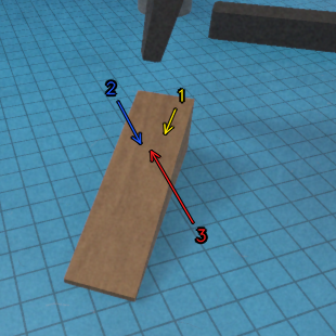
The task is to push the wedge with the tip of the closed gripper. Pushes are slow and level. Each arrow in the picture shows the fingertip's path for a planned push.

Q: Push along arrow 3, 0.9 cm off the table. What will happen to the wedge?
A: It slides, and turns counterclockwise by about 10° (seen from above).
